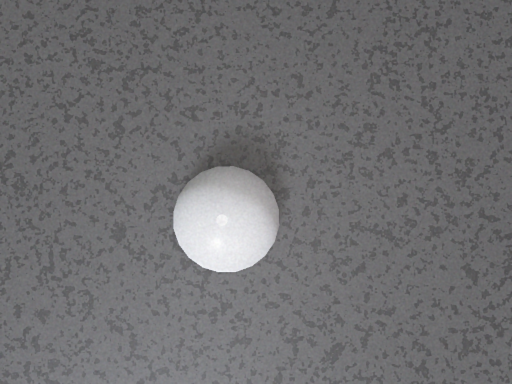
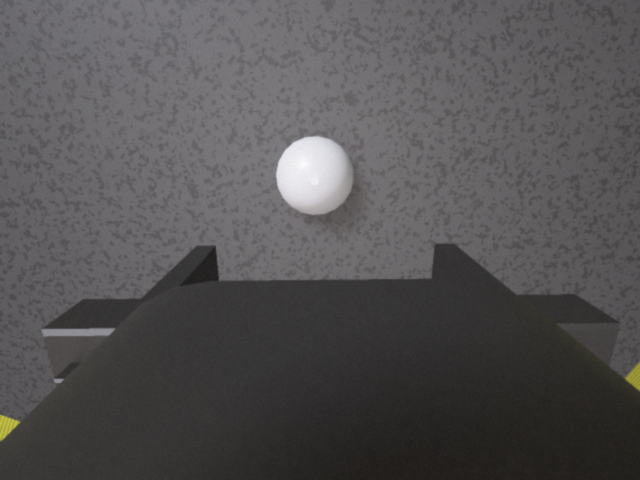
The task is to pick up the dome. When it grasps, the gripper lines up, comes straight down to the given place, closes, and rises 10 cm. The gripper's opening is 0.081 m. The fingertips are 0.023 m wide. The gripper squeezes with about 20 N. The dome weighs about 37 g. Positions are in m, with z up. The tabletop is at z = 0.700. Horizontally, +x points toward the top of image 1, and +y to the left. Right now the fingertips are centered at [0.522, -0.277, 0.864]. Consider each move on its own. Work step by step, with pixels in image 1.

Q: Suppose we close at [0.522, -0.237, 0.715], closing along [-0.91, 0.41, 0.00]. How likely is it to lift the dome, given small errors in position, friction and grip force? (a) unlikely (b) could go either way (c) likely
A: Open fingertips: [143, 264] and [205, 129]
Their height above the table: 0.015 m
Way in: clear.
The fingers overlap it by 0.010 m from their tips.
They meet a corner or a slope.
That's too steep for friction to hold.
Answer: a

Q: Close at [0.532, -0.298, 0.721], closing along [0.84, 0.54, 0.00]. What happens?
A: Open fingertips: [245, 113] and [328, 240]
Their height above the table: 0.021 m
Way in: clear.
Between the pads: nothing. They close 0.006 m to the side of it.
Answer: The fingers miss it, and close on air.
